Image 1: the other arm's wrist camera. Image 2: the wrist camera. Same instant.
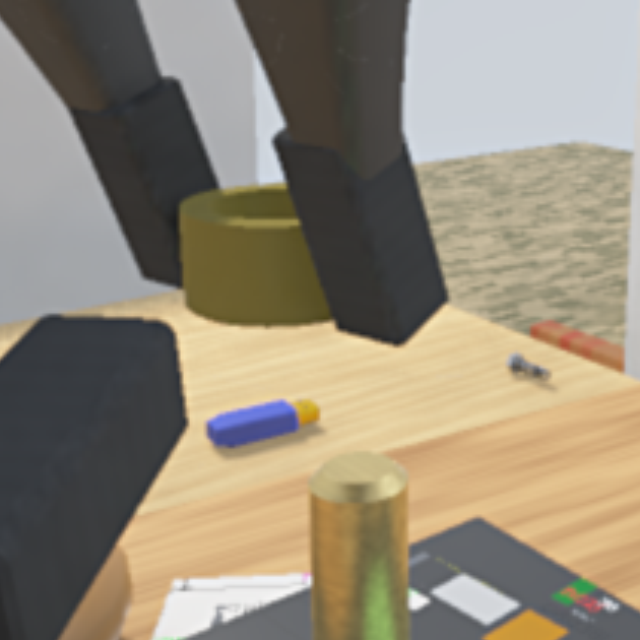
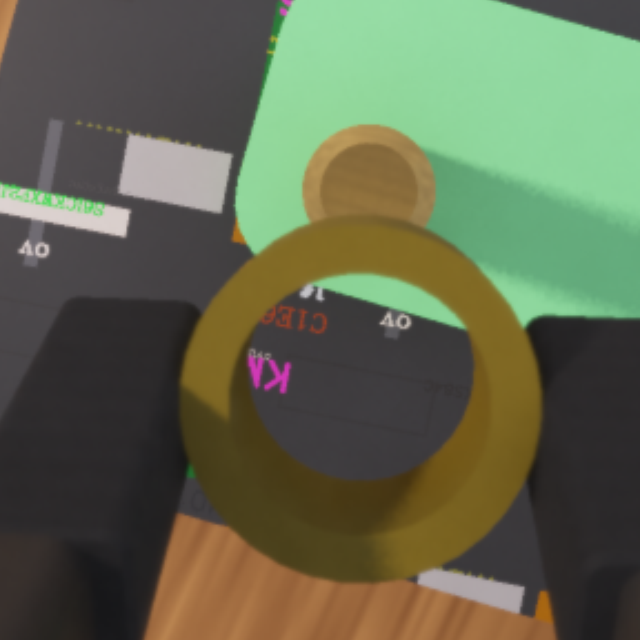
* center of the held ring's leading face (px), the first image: (284, 297)
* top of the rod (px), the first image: (358, 466)
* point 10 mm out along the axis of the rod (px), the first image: (357, 401)
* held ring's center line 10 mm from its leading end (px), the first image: (282, 221)
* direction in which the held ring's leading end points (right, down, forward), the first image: [-0.03, 0.97, 0.23]
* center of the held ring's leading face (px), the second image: (360, 368)
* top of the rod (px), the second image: (368, 191)
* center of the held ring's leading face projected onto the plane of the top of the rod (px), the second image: (362, 314)
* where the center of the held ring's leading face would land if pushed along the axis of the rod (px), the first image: (291, 501)
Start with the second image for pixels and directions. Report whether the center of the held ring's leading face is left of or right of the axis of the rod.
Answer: left
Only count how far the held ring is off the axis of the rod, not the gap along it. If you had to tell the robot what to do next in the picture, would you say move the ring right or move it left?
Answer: I'd say move it right.
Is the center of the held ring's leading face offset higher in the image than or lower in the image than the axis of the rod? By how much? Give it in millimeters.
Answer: 13 mm lower
